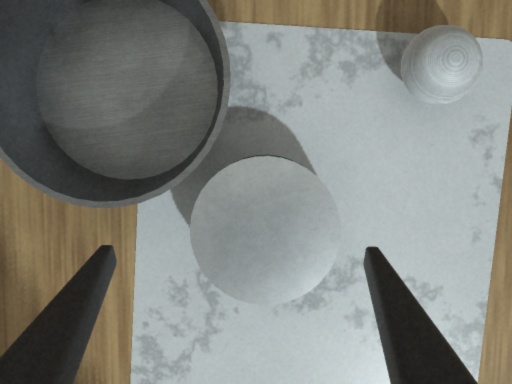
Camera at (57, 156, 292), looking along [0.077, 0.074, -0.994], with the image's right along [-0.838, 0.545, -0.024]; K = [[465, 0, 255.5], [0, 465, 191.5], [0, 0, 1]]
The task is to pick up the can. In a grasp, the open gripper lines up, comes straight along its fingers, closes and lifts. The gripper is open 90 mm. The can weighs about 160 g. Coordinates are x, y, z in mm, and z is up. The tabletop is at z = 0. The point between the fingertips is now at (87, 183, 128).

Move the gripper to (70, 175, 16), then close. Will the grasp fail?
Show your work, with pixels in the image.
Open fingertips: (190, 183) and (341, 183)
Their height above the table: 16 mm
Way in: clear.
The fingers overlap it by 25 mm from their tips.
Width at the pads: 82 mm
Once gripped, the pads press on it about 10° from head-on.
Weight: about 160 g
Center of mass: (265, 226)
The pads can hold that.
Answer: No

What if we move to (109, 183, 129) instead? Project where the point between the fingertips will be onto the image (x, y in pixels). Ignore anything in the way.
(186, 288)

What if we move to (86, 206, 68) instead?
(271, 262)

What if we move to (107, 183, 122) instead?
(195, 279)

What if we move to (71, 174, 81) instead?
(264, 194)
